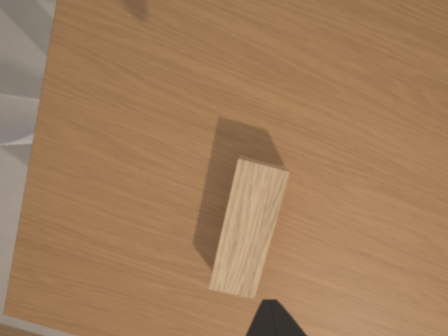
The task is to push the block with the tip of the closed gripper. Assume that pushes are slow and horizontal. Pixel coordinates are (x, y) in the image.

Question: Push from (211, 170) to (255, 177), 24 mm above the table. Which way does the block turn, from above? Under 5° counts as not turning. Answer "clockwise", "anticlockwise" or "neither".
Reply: clockwise
